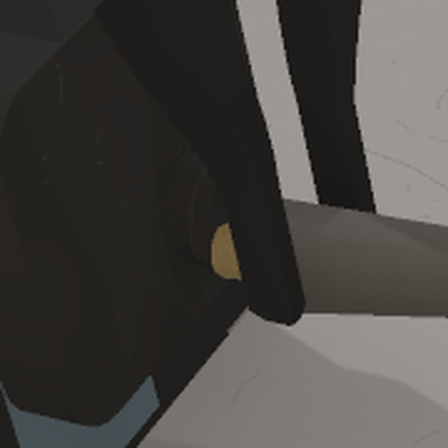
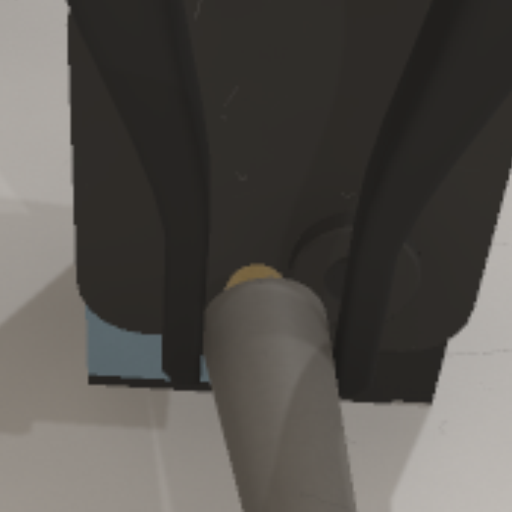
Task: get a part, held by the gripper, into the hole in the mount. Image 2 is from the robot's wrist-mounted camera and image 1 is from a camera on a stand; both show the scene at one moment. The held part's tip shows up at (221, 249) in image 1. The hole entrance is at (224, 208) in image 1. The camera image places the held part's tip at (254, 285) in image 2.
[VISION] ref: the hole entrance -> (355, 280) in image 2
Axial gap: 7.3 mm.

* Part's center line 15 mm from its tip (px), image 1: (344, 261)
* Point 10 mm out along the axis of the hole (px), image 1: (298, 223)
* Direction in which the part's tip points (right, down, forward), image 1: [-0.97, -0.10, 0.22]
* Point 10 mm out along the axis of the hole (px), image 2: (359, 341)
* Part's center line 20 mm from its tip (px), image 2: (282, 424)
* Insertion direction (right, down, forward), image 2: [0.00, -0.72, 0.70]
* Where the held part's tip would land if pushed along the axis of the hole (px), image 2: (255, 241)
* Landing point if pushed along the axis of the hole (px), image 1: (166, 237)
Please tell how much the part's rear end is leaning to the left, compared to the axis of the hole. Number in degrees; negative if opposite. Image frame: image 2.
-9
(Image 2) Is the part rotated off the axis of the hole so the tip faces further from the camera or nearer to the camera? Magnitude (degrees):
1 degree nearer
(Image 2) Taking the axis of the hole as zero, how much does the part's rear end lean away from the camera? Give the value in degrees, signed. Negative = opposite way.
1
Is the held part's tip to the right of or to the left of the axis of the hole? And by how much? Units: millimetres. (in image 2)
10.9 mm left
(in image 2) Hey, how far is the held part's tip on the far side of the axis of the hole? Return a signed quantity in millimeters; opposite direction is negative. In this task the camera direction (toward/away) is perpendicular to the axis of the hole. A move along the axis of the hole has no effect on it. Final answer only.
-5.7
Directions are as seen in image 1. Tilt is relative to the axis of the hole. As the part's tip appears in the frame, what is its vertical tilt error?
Tip tilted down
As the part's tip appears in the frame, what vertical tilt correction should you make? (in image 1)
Tip tilted up
